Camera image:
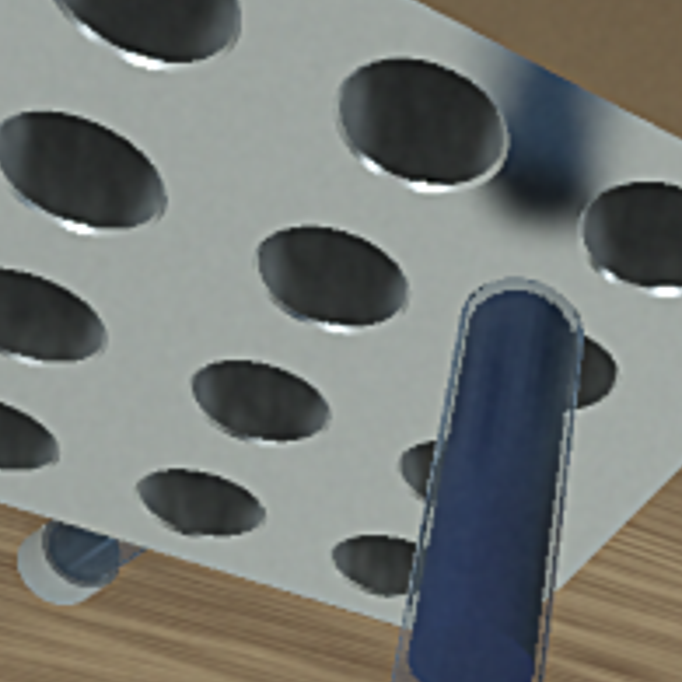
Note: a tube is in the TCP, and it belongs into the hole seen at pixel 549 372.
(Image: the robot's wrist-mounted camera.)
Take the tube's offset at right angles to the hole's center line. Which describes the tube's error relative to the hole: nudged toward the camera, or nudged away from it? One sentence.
It's nudged toward the camera.

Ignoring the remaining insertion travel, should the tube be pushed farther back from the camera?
Yes.

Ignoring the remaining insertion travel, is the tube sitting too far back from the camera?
No.

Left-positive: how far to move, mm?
-3.3 mm

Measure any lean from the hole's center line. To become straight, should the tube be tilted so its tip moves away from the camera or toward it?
It should be tilted so its tip moves toward the camera.

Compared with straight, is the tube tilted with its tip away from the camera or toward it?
It's tilted with its tip away from the camera.
